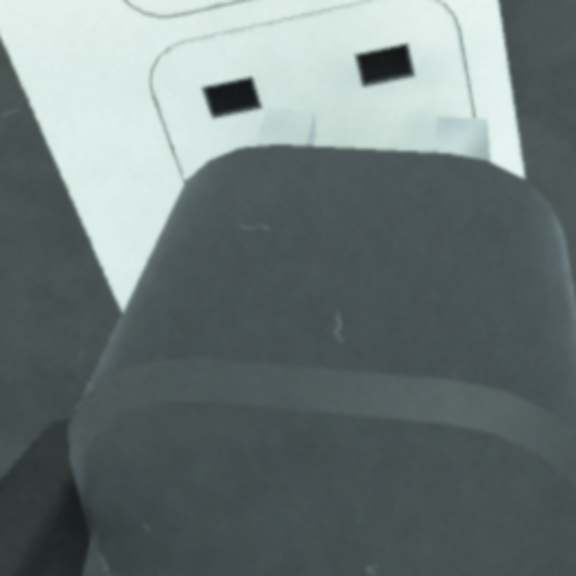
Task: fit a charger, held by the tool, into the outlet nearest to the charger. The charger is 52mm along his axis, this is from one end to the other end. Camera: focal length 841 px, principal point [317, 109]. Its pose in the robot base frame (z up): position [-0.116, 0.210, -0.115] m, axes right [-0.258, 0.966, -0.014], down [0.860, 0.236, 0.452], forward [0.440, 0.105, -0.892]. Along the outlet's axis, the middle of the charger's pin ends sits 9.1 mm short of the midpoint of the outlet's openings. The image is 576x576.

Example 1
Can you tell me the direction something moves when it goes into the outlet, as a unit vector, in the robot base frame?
[0.00, 0.00, -1.00]

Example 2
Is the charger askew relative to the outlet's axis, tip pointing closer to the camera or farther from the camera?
Closer

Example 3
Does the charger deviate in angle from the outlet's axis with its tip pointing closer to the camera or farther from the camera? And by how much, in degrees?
3° closer

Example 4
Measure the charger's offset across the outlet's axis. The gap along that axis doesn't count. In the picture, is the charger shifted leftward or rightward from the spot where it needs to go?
It's shifted rightward.

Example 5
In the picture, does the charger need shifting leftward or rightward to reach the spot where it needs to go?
It needs shifting leftward.

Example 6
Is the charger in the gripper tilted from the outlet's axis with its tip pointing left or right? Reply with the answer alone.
Right

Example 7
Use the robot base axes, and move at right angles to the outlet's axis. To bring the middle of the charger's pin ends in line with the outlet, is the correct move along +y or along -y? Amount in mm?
7.3 mm -y

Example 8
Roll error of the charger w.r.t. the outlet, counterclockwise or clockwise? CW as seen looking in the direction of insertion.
Clockwise

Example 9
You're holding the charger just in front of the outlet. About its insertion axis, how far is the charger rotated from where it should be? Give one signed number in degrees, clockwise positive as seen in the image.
+12°

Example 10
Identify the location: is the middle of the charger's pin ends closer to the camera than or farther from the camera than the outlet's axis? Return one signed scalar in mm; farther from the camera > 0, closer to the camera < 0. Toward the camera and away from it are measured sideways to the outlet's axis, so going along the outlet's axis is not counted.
2.2

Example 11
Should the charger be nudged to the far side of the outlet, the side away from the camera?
No
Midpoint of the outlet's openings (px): [323, 139]
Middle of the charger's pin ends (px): [375, 184]
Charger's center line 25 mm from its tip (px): [357, 314]
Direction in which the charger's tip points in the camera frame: [0.13, -0.50, 0.86]
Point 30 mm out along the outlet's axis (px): [321, 268]
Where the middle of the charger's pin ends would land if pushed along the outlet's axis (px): [372, 151]
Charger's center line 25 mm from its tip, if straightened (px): [385, 306]
